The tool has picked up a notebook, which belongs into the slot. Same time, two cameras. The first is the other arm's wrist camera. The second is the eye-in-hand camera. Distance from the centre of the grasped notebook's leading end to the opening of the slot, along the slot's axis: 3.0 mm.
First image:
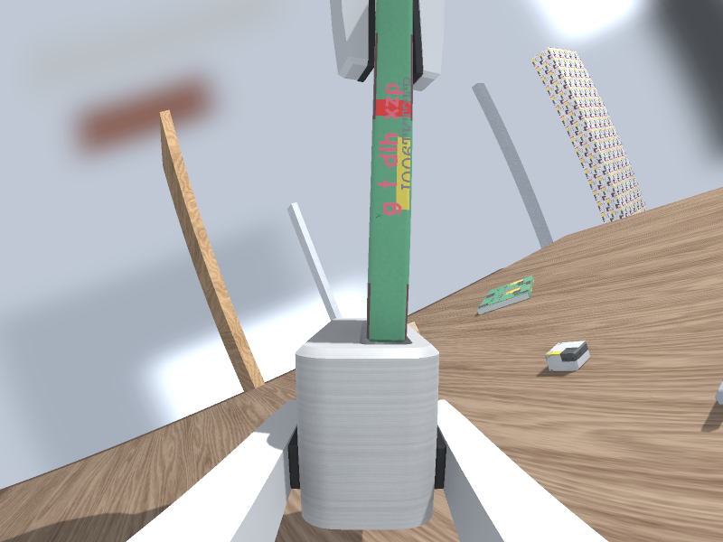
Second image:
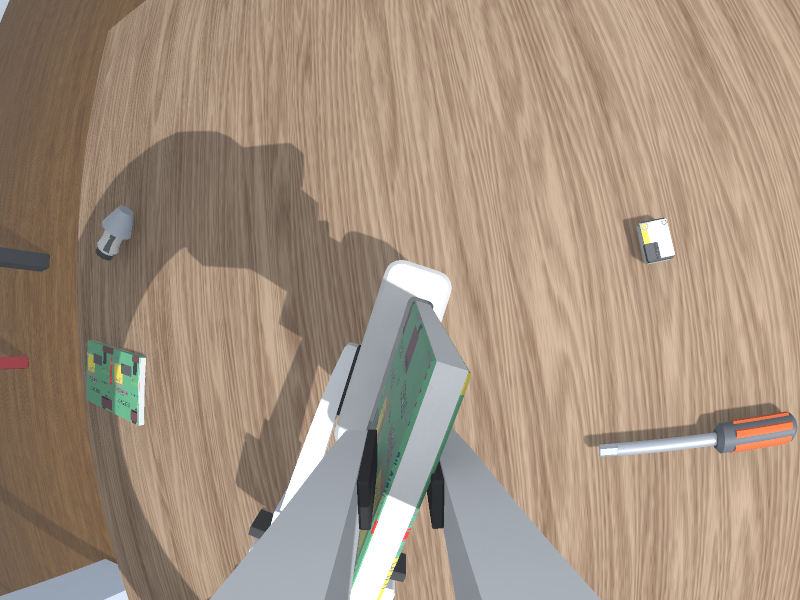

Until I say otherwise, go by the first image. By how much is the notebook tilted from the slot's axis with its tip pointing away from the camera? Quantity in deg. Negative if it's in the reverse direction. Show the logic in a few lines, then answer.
If it were straight, the notebook would be seen about 86° from end-on
It's seen about 81° from end-on
Its tail end leans 86 - 81 = 5° toward the camera, so its tip points away from the camera
Answer: 5

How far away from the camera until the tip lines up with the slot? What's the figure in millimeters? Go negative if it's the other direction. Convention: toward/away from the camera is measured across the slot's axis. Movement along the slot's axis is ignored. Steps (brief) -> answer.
Tip at (381,318), slot at (381,328)
Gap along the axis ≈ 3.0 mm
Pushed straight in, it lands at (381,328)
Its miss has a component of 0.0 px away from the camera
Scale that way ≈ 0.34 px/mm
Offset = 0.0 / 0.34 = 0.0 mm
Answer: 0.0

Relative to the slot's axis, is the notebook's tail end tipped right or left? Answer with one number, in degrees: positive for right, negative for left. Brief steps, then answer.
Tip at (381,318)
50 mm back along its center line: (386,139)
If it were straight, that would be at (380,144)
The difference has a component of 5.8 px right
At about 3.5 px/mm, that's 5.8 / 3.5 = 1.7 mm
Its tail end leans asin(1.7 / 50) = 2° that way, so its tip points left
Answer: 2

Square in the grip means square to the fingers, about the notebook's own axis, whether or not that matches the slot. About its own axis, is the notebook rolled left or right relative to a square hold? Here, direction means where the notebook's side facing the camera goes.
left
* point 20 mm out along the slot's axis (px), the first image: (381,257)
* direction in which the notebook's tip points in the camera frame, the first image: [-0.03, 1.00, 0.06]
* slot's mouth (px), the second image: (398,373)
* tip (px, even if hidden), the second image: (398,375)
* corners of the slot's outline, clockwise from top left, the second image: (410,294), (435,303), (386,448), (362,440)
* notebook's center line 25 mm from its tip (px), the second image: (398,394)
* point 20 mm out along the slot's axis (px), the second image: (398,383)
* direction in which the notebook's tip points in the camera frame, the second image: [-0.02, -0.12, 0.99]
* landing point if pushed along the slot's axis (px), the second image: (398,373)
